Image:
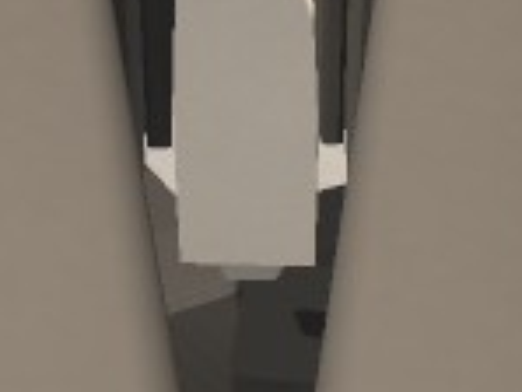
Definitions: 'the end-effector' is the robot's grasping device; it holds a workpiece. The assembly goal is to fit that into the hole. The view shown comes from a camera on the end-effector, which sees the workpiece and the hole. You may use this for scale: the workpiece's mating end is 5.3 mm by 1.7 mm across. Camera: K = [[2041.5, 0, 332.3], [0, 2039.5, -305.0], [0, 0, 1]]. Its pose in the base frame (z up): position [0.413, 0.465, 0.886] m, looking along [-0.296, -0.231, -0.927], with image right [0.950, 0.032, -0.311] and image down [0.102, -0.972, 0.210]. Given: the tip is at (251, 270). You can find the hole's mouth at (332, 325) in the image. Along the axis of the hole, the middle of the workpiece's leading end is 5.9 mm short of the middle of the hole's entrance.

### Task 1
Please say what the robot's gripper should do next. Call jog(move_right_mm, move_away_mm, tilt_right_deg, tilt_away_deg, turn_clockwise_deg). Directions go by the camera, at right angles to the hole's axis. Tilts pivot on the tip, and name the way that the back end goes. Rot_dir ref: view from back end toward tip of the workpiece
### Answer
jog(6.0, -0.3, 0, 3, 6)
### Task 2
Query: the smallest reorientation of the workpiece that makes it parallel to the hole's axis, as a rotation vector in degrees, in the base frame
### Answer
[-2, 0, 1]
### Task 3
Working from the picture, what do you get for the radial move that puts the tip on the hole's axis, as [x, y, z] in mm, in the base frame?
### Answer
[5.8, 0.0, -1.7]
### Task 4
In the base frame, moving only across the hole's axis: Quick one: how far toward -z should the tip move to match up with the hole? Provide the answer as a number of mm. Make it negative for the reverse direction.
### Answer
2
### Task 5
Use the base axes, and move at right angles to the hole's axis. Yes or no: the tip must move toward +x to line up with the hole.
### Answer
Yes
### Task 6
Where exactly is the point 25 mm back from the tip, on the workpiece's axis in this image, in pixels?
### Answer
(246, 36)
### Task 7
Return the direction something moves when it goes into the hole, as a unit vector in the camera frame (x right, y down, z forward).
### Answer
[-0.02, 0.81, 0.58]
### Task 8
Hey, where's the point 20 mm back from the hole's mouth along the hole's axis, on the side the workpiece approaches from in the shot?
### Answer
(337, 141)
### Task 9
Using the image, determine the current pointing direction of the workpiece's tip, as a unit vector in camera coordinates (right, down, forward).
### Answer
[-0.01, 0.79, 0.62]
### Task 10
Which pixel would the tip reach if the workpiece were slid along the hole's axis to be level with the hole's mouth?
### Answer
(251, 321)
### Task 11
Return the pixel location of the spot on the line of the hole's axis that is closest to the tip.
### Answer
(333, 274)
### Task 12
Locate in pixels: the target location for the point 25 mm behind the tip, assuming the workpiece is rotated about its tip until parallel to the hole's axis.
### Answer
(248, 24)
